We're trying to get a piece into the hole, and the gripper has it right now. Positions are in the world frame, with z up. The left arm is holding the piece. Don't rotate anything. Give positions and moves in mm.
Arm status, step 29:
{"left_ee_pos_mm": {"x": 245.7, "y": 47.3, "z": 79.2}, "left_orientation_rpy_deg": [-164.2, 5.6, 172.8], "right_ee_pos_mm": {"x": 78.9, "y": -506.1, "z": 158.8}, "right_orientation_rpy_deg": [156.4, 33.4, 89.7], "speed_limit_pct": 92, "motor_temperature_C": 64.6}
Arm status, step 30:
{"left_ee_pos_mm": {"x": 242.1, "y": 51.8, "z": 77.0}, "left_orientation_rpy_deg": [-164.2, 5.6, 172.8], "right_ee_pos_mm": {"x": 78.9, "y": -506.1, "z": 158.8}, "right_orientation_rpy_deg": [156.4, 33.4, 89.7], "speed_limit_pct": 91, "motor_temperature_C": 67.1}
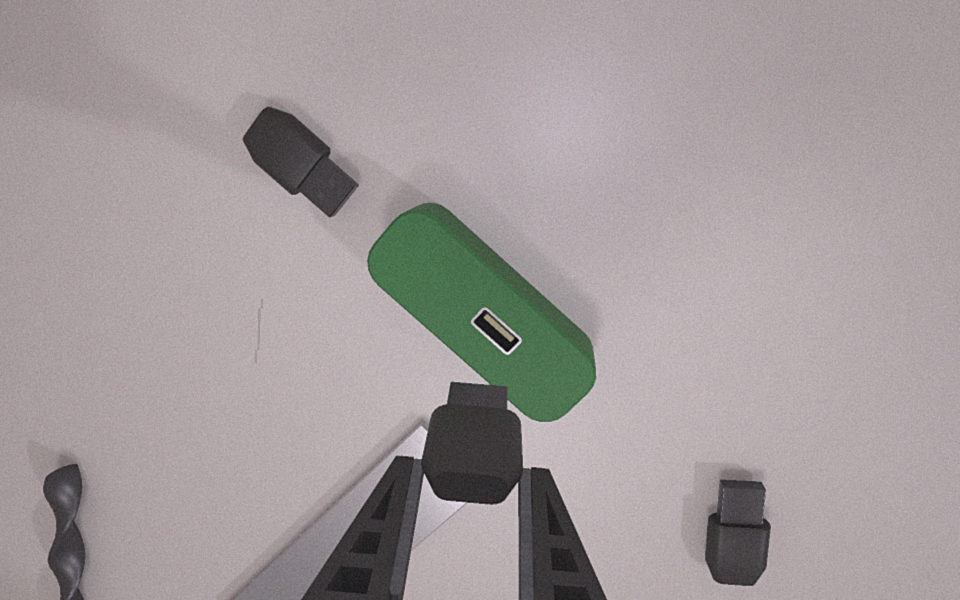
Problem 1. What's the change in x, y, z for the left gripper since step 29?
{"x": -3.6, "y": 4.5, "z": -2.2}
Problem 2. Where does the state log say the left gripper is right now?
{"x": 242.1, "y": 51.8, "z": 77.0}
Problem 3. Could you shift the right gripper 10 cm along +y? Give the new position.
{"x": 78.9, "y": -406.1, "z": 158.8}
